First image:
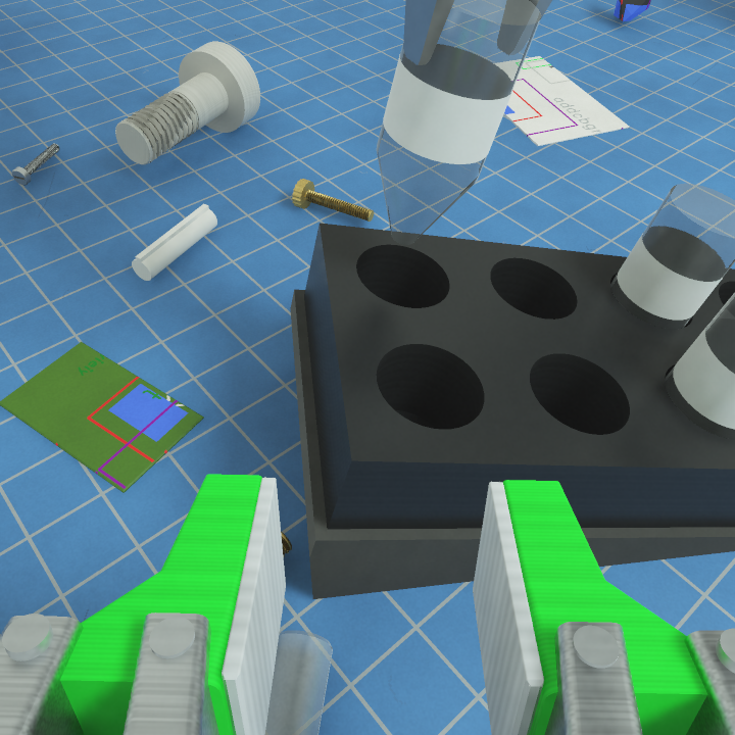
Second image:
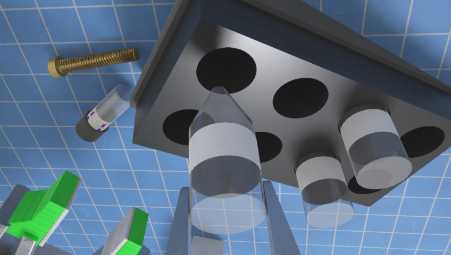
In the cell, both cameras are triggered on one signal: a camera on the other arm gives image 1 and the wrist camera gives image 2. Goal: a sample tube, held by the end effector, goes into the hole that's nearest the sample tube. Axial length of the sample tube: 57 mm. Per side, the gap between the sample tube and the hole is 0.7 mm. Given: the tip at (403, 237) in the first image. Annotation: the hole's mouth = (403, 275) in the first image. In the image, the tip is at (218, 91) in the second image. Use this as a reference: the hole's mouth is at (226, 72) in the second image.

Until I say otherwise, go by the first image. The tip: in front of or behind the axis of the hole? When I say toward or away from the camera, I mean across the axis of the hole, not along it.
in front
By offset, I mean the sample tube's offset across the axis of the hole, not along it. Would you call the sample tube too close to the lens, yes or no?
Yes
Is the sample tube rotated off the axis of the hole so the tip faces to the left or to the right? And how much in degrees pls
0°
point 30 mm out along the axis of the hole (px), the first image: (436, 177)
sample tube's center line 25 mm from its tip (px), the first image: (432, 147)
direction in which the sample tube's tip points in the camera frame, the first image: [-0.22, 0.67, 0.71]
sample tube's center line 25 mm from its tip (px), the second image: (222, 138)
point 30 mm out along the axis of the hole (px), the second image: (231, 123)
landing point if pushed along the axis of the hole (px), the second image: (217, 71)
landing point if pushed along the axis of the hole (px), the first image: (390, 276)
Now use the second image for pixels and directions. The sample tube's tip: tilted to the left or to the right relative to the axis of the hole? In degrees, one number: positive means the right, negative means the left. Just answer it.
0
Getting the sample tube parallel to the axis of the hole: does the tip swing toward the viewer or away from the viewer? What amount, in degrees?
0°
